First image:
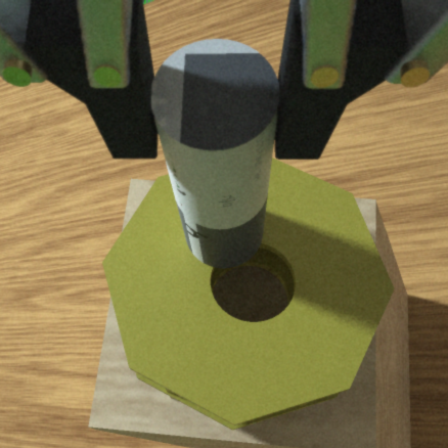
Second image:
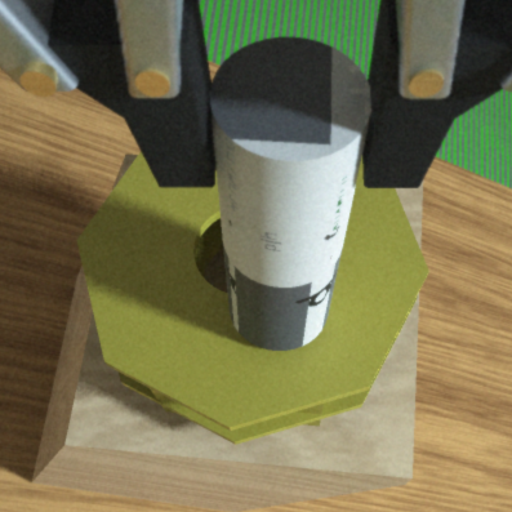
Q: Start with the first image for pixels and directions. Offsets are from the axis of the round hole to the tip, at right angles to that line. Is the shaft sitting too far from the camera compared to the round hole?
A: Yes

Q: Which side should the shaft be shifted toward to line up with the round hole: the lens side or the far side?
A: the lens side

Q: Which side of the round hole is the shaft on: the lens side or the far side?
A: the far side

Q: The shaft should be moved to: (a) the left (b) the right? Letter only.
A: b

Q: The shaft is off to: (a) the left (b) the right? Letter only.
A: a

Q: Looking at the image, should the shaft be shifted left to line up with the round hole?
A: No

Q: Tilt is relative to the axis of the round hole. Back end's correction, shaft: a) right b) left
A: a

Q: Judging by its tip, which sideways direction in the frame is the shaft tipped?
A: Right

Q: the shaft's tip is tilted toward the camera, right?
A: no

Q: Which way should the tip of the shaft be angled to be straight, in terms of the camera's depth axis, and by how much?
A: Toward the camera, 4°
